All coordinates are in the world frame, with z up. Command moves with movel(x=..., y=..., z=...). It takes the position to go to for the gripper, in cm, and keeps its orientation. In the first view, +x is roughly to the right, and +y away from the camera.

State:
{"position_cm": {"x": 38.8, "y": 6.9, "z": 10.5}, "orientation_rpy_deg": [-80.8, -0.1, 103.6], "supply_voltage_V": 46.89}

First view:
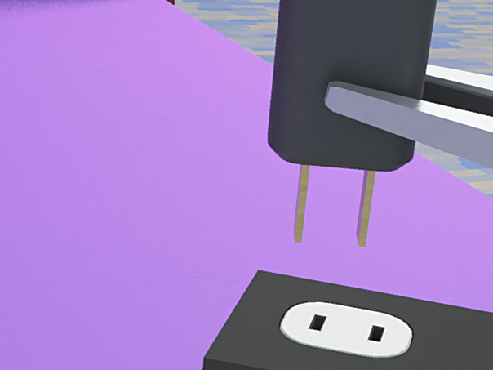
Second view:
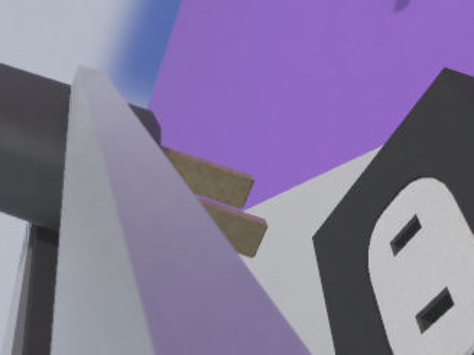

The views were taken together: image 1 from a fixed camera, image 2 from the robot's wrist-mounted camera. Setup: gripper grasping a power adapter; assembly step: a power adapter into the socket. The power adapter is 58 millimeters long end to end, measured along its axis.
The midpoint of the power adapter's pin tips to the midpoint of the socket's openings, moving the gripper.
movel(x=39.3, y=7.5, z=8.3)
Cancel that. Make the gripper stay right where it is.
movel(x=38.8, y=6.9, z=10.5)
